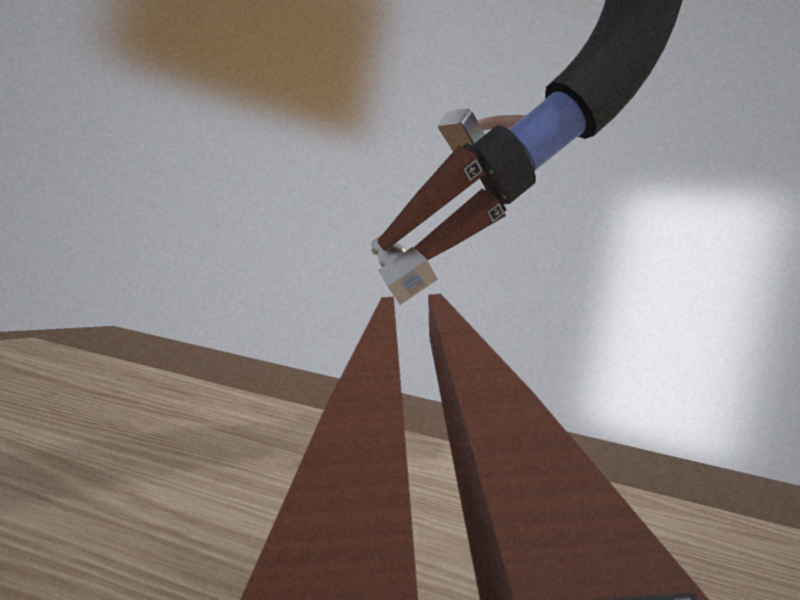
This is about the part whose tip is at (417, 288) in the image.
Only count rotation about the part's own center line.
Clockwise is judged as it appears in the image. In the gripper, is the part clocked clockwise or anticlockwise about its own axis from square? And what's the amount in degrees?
Clockwise, 6°
